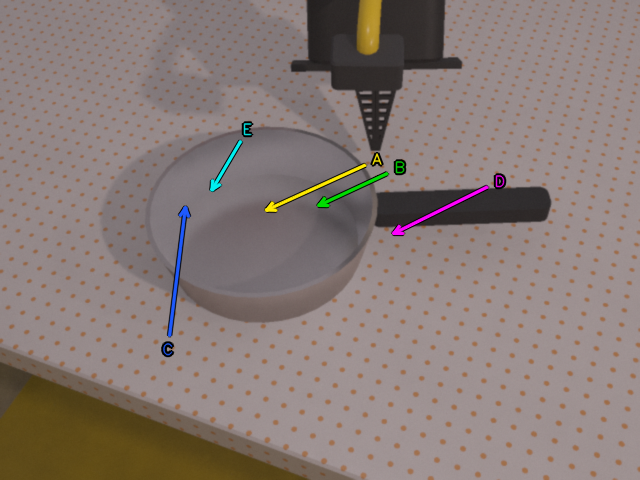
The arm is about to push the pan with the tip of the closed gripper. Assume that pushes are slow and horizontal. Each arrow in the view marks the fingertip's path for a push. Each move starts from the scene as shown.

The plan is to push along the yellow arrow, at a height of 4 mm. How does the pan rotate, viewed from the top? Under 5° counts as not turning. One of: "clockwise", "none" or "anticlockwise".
anticlockwise

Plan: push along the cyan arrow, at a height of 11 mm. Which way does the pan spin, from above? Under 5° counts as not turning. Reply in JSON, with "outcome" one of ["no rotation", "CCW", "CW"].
{"outcome": "CCW"}
